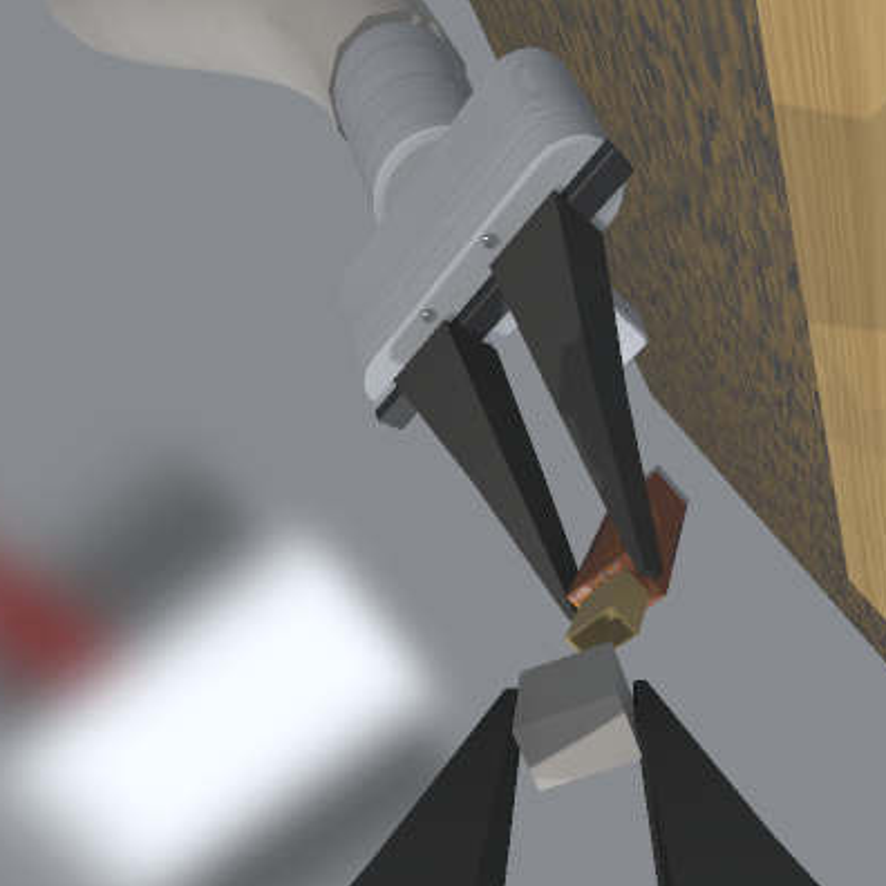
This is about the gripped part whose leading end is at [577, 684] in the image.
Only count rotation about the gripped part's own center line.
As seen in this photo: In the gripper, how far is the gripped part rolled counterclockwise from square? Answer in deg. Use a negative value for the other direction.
17
